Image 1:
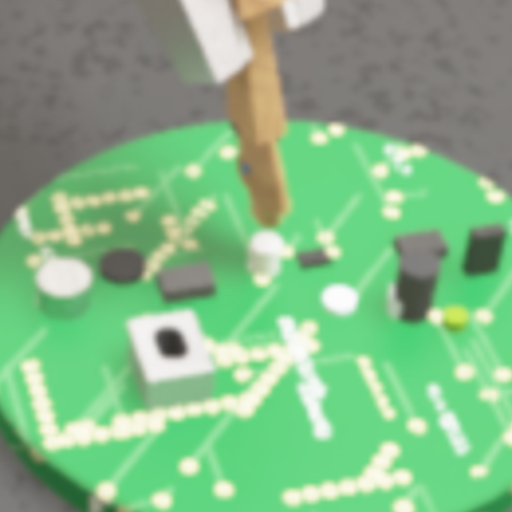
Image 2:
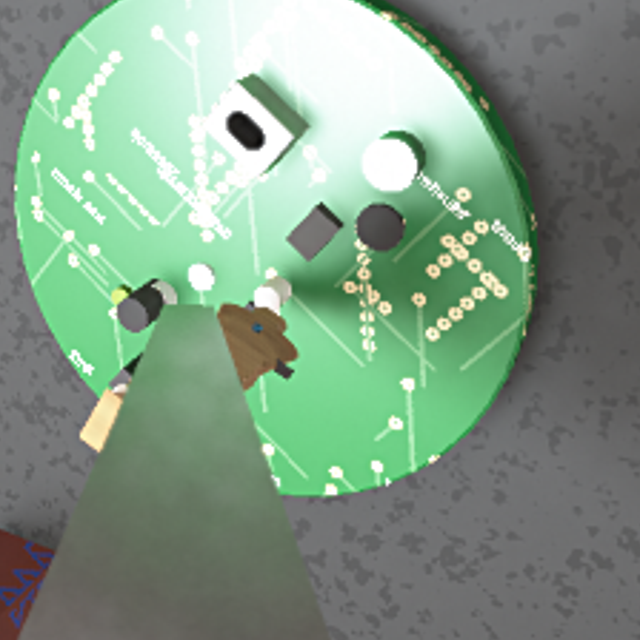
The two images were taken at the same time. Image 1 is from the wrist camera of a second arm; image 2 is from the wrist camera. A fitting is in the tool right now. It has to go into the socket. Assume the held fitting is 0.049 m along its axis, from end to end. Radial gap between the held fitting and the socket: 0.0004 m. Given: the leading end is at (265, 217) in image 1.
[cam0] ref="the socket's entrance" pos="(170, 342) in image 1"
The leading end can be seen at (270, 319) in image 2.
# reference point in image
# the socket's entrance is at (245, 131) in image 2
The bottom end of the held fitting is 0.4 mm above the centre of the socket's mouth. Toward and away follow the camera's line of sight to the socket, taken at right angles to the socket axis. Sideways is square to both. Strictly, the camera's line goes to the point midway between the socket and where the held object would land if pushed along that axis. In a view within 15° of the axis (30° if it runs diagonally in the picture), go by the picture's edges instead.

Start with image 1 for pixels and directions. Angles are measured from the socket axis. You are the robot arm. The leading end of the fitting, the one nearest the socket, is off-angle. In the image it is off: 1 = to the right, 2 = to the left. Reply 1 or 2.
1
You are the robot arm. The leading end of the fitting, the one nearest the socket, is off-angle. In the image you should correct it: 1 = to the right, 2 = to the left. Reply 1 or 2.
2
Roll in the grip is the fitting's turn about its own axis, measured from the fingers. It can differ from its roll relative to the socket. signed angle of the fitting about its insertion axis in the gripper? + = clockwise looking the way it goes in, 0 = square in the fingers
+24°
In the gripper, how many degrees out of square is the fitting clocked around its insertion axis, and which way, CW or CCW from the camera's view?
24° CW
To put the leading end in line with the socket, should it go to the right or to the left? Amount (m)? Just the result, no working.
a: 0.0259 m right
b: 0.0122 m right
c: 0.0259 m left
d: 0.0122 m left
d
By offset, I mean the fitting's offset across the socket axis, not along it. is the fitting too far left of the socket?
no
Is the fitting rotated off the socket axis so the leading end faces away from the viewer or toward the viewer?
away
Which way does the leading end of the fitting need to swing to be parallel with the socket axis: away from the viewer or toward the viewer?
toward
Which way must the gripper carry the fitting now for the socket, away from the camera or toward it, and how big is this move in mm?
Toward the camera, 27.1 mm.
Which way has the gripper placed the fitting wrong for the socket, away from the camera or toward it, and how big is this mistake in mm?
Away from the camera, 27.1 mm.
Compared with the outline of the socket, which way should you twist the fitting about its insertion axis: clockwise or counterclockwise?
Twist it clockwise.
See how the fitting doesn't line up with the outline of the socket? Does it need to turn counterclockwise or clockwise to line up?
clockwise
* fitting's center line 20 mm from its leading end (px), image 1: (255, 106)
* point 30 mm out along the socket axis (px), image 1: (178, 163)
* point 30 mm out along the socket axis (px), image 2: (144, 189)
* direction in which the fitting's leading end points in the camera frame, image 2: [0.37, -0.21, 0.90]
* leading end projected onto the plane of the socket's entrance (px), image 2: (271, 318)
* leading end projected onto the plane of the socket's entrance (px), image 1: (265, 220)
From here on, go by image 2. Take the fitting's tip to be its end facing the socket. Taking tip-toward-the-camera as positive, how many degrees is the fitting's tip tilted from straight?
-9 degrees
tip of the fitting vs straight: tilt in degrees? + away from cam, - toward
+9°
